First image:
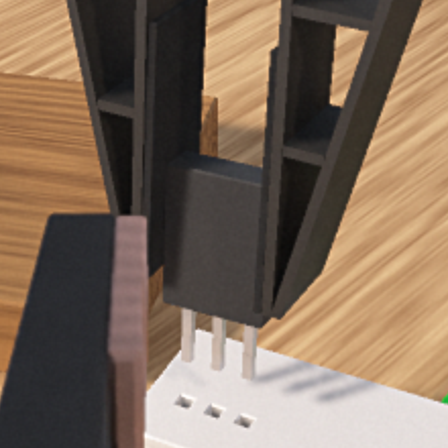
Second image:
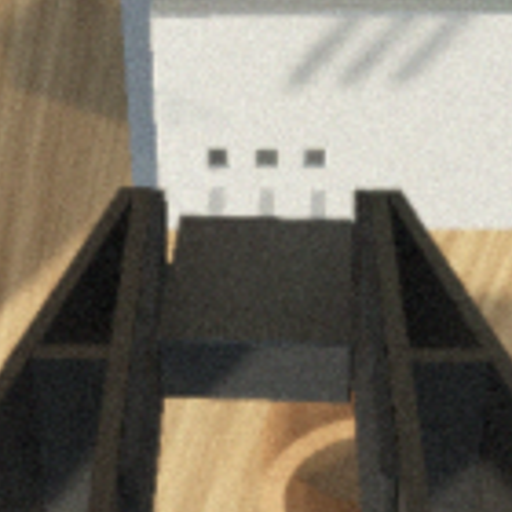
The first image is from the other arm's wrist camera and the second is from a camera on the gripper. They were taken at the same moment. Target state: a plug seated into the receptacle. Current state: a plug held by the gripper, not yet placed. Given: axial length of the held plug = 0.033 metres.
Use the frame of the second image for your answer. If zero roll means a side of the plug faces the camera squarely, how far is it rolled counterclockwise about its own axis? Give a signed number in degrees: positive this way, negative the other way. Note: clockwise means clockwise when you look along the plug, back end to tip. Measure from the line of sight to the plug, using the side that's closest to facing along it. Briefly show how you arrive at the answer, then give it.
Across its tip, its midline runs from (210, 193) to (325, 196)
Square to the camera, that would run from (210, 190) to (325, 198)
So it's rolled about 3° counterclockwise
Final answer: 3
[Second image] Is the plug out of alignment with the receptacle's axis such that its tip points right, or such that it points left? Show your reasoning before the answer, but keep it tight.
Tip at (267, 194)
30 mm back along its center line: (256, 354)
If it were straight, that would be at (267, 397)
The difference has a component of 11.7 px left
At about 11.66 px/mm, that's 11.7 / 11.66 = 1.0 mm
Its back end leans asin(1.0 / 30) = 2° that way, so its tip points right
Final answer: Right
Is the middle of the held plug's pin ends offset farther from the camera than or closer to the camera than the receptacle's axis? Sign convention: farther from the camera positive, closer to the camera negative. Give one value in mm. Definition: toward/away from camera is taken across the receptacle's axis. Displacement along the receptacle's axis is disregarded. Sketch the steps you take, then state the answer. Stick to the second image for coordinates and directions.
The second image: tip at (267, 194), receptacle at (266, 158)
The first image: tip at (217, 368), receptacle at (215, 410)
Let g be the gap along the axis, d the offset away from the second image's camera, and s the offset to the right in the second image
s ≈ 0.1 mm
In the second image it looks 3.7 mm out along the axis: 0.57 g + 0.82 d = 3.7
In the first image it looks 6.3 mm out along the axis: 0.76 g - 0.59 d - 0.28 s = 6.3
Solving: g = 7.7 mm, d = -0.8 mm
Final answer: -0.8
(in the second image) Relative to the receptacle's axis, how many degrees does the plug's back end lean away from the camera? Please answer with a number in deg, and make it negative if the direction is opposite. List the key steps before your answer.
If it were straight, the plug would be seen about 36° from end-on
It's seen about 27° from end-on
Its back end leans 36 - 27 = 9° closer to the camera, so its tip points farther from the camera
Final answer: -9
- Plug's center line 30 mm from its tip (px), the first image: (225, 186)
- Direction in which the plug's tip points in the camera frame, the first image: [-0.03, 0.93, 0.37]
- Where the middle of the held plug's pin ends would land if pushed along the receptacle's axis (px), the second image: (267, 151)
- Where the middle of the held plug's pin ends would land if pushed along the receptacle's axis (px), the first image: (217, 407)
